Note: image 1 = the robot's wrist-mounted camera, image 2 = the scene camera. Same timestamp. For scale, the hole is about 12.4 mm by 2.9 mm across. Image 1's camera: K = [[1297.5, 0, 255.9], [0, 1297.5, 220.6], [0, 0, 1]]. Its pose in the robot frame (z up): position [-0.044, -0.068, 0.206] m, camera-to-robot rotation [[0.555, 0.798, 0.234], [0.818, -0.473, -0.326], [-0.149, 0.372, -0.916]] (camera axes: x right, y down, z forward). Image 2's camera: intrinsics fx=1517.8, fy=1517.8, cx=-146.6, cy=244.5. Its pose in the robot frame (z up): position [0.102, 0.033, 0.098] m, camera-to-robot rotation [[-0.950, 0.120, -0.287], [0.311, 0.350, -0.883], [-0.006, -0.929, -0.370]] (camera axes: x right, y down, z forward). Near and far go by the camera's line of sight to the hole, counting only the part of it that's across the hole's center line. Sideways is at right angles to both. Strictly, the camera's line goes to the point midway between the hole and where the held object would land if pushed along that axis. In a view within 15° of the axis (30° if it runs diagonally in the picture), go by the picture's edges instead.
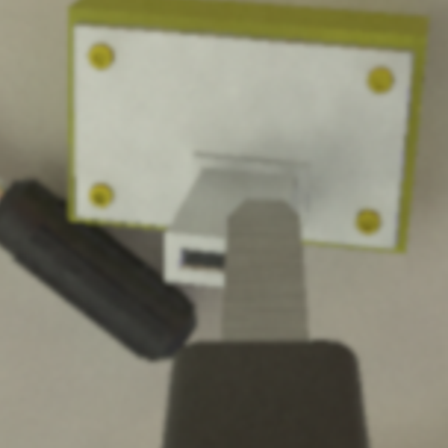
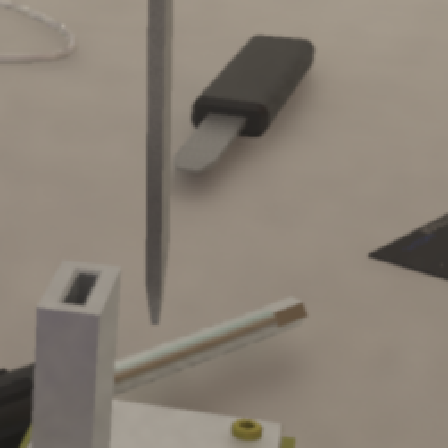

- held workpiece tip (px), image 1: (264, 201)
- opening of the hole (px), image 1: (218, 262)
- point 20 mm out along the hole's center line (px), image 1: (195, 314)
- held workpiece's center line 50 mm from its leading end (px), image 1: (265, 359)
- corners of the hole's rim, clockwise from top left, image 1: (182, 250), (255, 258), (254, 274), (181, 266)
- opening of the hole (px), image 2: (80, 286)
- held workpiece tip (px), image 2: (157, 312)
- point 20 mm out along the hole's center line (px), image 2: (87, 153)
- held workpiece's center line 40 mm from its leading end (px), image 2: (160, 39)
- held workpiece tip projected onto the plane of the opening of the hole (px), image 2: (156, 316)
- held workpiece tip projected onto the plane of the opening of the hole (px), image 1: (264, 200)
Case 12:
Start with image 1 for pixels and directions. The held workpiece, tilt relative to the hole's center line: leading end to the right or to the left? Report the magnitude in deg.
left, 9 degrees
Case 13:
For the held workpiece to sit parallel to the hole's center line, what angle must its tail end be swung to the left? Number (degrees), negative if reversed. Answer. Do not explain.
9
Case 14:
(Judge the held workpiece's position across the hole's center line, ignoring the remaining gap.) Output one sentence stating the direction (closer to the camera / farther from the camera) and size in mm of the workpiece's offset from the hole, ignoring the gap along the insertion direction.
The workpiece is 14 mm closer to the camera.
